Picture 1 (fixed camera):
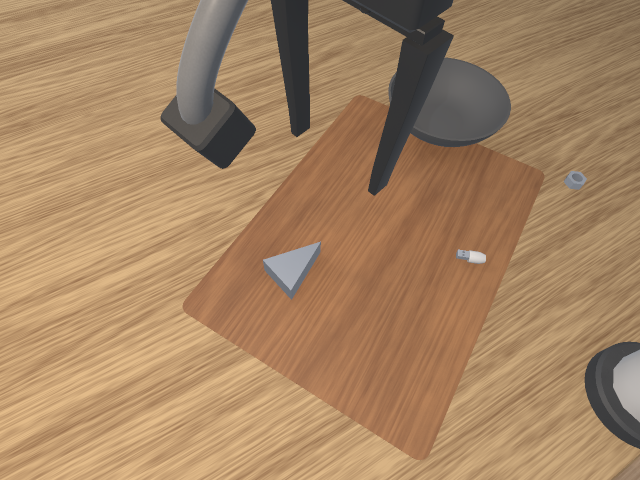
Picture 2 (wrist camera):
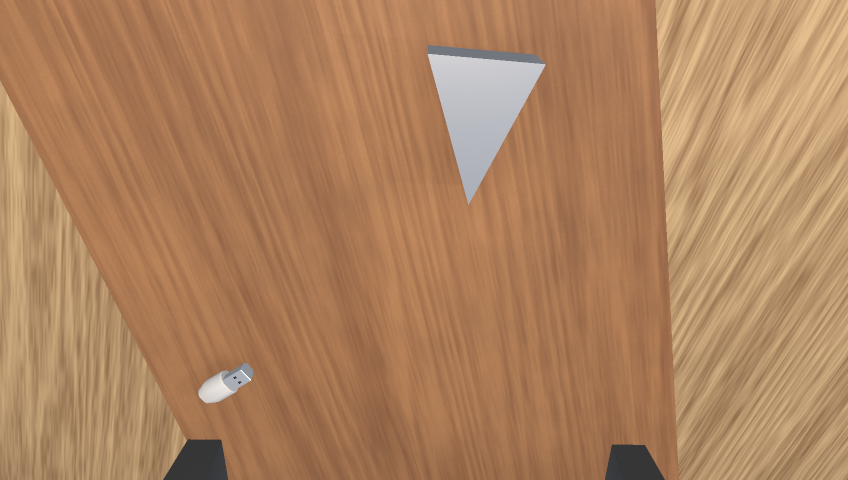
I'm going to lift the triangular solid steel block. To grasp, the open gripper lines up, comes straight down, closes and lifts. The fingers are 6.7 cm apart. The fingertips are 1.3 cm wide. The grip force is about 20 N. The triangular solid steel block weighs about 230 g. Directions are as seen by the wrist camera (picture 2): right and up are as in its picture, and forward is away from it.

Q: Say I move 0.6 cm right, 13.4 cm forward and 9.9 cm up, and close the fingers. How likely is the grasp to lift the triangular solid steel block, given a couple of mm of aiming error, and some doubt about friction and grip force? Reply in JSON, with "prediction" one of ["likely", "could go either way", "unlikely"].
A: {"prediction": "unlikely"}
